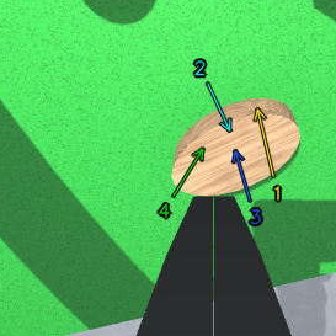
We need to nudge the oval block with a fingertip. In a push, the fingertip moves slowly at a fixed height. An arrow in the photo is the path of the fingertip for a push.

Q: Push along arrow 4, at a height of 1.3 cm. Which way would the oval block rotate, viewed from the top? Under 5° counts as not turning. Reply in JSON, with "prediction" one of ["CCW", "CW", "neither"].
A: {"prediction": "CW"}
